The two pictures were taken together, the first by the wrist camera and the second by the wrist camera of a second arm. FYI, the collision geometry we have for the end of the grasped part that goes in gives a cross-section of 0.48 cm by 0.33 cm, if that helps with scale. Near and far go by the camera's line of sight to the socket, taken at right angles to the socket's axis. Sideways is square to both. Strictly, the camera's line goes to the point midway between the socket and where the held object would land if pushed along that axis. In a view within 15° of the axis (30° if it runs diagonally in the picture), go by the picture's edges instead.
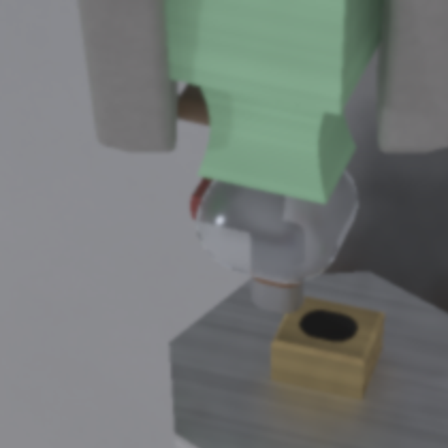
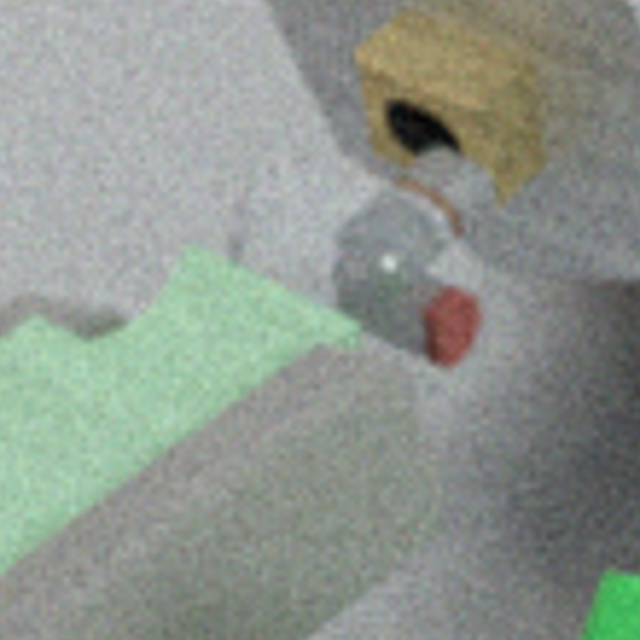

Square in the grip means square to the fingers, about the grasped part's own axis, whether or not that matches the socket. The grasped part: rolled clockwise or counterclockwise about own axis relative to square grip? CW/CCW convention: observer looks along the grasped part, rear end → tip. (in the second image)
clockwise
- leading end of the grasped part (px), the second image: x=462, y=177

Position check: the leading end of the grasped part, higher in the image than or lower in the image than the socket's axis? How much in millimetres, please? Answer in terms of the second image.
3.2 mm lower

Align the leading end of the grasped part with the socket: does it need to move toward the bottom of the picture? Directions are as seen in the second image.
no
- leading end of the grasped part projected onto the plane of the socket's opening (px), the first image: x=277, y=319
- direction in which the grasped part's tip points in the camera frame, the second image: [0.55, -0.61, 0.58]
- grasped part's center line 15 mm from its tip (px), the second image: x=281, y=340

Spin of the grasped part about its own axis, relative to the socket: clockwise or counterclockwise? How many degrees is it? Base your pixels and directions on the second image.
2° clockwise
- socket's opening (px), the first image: x=328, y=325
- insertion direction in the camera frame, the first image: [0.00, 0.61, 0.79]

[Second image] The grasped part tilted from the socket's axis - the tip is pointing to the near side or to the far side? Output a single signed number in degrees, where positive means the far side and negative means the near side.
0
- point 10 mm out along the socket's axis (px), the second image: x=304, y=237

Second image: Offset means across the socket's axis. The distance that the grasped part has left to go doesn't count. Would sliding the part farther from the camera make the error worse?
No

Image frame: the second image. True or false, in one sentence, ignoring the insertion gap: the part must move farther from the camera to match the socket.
True, it must move farther from the camera.
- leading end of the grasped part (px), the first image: x=277, y=300
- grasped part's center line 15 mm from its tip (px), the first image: x=277, y=160
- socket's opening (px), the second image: x=422, y=133
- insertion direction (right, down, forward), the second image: [0.55, -0.61, 0.58]
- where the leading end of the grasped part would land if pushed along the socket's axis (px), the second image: x=489, y=153
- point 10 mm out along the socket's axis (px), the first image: x=331, y=238
